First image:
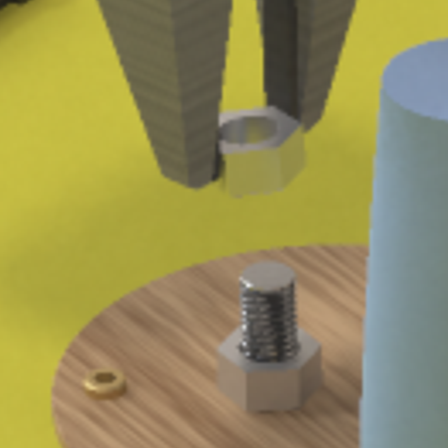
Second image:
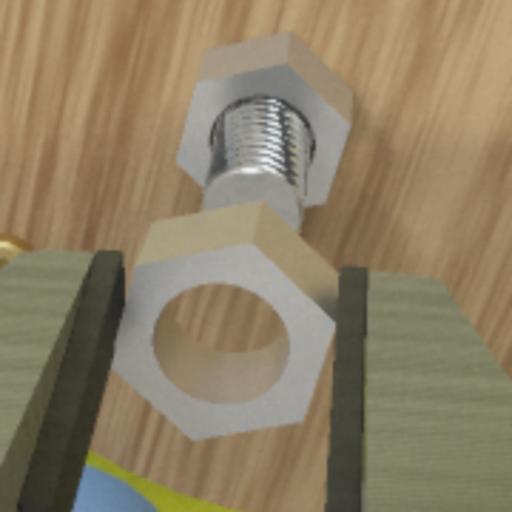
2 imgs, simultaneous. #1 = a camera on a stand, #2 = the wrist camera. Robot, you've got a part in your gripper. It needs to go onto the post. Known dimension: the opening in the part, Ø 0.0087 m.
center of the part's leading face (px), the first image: (253, 174)
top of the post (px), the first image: (267, 274)
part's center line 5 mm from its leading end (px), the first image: (249, 141)
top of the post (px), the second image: (251, 214)
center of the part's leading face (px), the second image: (233, 296)
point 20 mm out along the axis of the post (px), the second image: (227, 366)
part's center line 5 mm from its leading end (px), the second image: (224, 331)
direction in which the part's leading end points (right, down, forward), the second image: [0.09, -0.47, 0.88]
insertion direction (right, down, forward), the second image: [0.07, -0.55, 0.83]
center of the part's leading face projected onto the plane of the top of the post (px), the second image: (251, 187)
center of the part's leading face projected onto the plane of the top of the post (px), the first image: (255, 269)
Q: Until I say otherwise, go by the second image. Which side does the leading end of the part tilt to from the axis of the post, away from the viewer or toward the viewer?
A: away
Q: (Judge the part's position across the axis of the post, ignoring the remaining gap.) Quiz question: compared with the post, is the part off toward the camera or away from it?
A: Toward it
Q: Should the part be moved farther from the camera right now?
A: Yes
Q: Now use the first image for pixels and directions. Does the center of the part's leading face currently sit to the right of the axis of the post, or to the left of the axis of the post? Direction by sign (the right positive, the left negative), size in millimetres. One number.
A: -2
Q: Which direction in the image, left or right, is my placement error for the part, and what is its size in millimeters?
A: Left, 2 mm
